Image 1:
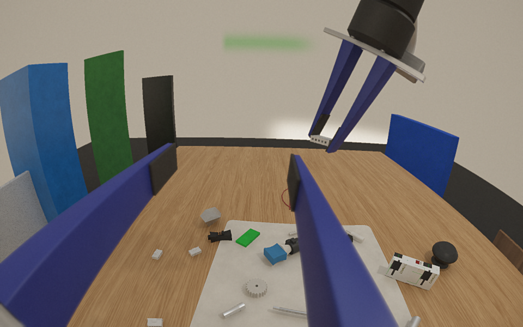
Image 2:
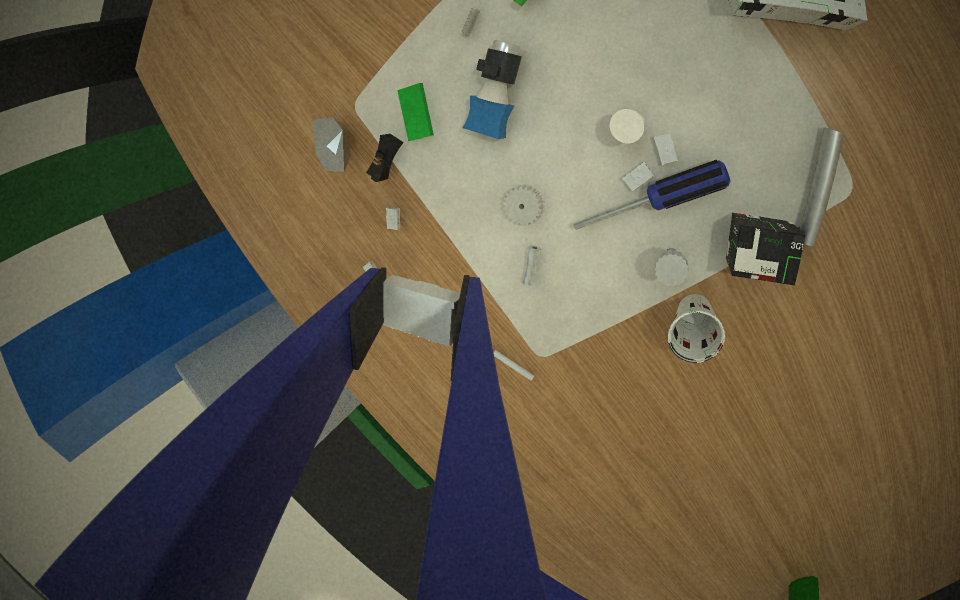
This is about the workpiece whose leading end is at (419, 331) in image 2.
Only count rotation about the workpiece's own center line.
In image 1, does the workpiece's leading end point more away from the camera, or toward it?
toward
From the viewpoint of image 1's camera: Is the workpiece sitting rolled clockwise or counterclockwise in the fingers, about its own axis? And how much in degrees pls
counterclockwise, 23°
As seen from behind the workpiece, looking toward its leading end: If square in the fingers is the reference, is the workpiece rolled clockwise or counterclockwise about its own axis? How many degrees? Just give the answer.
clockwise, 23°
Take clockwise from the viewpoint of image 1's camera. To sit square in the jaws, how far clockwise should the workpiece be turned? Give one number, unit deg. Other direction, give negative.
23
